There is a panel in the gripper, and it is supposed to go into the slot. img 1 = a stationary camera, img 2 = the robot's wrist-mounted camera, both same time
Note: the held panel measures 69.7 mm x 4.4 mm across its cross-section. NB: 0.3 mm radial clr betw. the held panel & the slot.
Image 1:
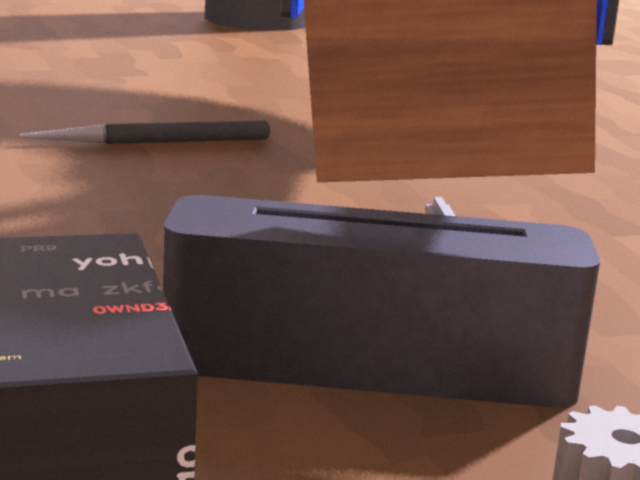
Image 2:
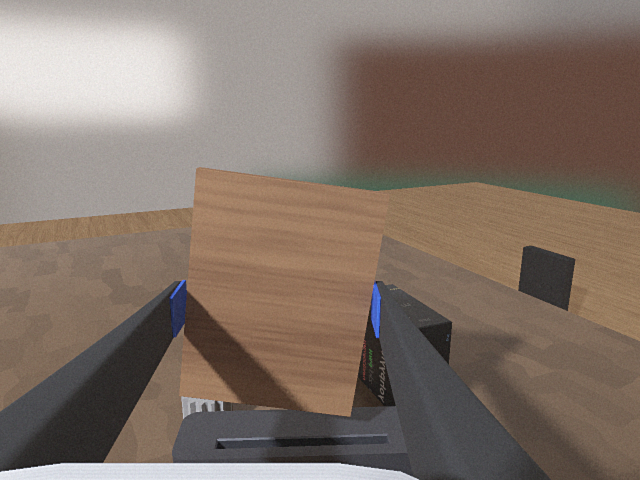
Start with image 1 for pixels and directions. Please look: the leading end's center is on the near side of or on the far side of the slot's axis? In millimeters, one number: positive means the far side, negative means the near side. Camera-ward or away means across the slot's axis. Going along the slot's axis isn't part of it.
-3.5
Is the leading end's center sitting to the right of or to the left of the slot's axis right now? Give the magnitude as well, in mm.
15.3 mm right
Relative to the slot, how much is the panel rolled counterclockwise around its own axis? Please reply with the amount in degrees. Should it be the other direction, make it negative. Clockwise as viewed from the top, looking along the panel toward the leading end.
-2.7
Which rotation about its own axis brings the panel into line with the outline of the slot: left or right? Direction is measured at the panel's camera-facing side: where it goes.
Right
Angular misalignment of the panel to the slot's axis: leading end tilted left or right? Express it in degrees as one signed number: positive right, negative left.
7.8
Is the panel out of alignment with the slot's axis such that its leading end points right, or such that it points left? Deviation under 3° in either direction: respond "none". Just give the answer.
Right
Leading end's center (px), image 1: [454, 175]
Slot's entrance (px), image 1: [389, 221]
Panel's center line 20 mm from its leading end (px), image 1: [451, 98]
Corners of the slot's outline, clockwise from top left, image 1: [256, 207], [522, 229], [524, 235], [254, 213]
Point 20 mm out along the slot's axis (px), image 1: [396, 147]
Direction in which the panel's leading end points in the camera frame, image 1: [0.07, 0.94, 0.35]
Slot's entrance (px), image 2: [303, 441]
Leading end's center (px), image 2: [265, 403]
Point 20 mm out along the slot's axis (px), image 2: [302, 398]
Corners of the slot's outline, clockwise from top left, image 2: [217, 439], [386, 434], [389, 442], [215, 448]
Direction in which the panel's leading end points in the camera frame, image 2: [-0.14, 0.96, 0.25]
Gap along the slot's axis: 15.2 mm
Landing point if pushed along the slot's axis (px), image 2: [266, 435]
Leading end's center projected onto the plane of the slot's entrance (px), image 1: [447, 231]
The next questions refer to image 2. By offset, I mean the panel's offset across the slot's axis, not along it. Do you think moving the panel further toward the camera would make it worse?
No
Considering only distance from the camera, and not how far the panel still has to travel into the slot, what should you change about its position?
Move it closer to the camera
